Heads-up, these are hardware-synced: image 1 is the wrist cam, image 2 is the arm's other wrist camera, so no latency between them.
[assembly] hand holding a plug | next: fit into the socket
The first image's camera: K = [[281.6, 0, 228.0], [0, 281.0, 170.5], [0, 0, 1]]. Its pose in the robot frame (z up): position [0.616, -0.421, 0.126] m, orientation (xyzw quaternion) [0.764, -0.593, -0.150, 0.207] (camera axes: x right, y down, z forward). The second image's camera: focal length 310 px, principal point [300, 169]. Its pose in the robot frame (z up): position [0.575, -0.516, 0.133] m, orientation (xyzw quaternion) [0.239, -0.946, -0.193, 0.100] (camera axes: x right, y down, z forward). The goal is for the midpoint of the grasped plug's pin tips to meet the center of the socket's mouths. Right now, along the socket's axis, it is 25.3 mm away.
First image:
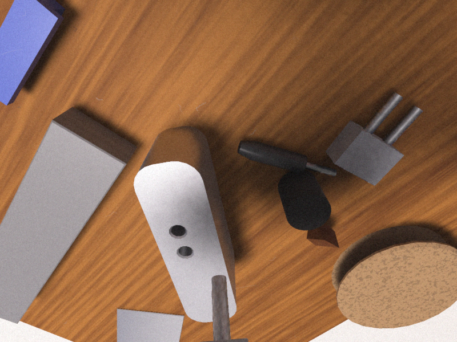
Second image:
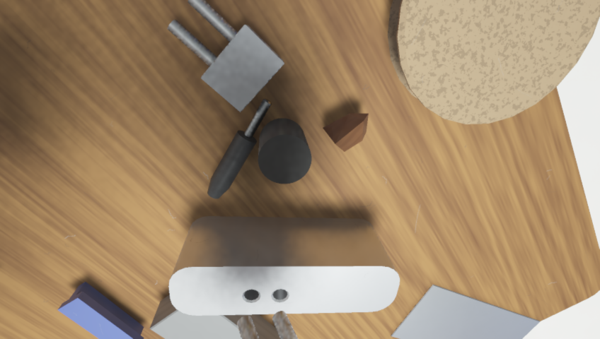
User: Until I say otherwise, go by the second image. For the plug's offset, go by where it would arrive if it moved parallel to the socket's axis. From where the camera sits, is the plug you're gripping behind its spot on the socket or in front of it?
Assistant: In front
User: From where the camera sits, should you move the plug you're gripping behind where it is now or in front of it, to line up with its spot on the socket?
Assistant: Behind
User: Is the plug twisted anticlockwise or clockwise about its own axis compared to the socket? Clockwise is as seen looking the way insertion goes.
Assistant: clockwise
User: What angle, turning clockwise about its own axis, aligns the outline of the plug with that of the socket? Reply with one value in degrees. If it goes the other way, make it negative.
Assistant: -11.9
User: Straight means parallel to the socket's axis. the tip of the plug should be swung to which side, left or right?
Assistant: right
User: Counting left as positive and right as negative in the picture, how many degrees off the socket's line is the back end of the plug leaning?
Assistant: -18.9°
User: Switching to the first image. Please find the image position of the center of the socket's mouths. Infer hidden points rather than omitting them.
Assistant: [181, 242]
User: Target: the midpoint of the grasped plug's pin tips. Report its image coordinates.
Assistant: [218, 284]
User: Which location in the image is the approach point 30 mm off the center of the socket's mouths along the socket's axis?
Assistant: [170, 306]
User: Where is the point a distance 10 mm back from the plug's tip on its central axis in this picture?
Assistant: [220, 316]
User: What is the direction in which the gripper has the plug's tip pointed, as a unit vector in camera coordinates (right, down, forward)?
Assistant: [-0.08, -0.74, 0.66]
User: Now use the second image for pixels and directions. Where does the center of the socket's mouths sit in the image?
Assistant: [265, 296]
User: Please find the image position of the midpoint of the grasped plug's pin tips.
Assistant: [262, 318]
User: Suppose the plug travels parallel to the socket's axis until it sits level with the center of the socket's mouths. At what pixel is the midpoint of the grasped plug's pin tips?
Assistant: [263, 264]
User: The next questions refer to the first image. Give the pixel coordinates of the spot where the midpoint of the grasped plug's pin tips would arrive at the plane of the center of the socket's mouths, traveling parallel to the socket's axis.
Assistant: [219, 233]
